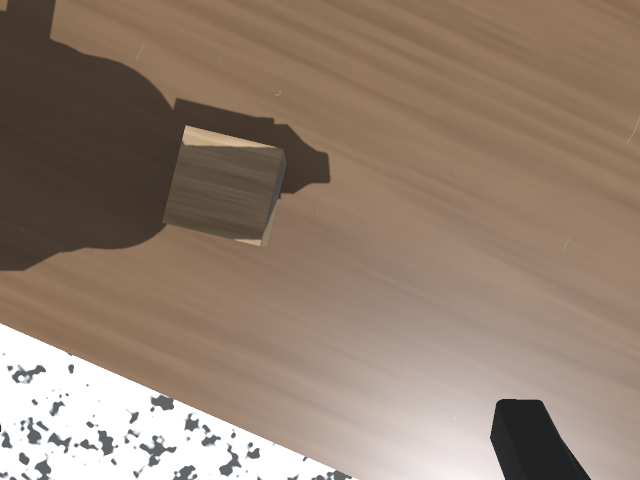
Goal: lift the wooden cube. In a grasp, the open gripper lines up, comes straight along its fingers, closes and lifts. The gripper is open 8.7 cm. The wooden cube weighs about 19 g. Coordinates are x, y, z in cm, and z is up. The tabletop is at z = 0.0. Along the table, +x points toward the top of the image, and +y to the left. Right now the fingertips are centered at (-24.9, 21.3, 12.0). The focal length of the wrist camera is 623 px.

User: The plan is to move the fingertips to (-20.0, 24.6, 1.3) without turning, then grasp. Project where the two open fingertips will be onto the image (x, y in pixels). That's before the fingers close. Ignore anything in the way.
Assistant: (55, 191) and (305, 197)

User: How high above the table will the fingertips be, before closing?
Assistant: 1.3 cm

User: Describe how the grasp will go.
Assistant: It's held firmly, and lifts cleanly.

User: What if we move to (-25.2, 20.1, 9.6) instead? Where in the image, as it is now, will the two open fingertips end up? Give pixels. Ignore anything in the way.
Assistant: (112, 396) and (517, 403)

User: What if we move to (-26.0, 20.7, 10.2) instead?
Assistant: (72, 443) and (498, 450)

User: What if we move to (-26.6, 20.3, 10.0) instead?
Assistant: (94, 471) and (514, 478)

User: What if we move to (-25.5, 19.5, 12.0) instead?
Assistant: (99, 443) and (589, 452)

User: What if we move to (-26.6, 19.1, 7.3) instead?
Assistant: (177, 430) and (523, 436)

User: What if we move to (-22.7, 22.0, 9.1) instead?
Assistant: (31, 279) and (423, 287)
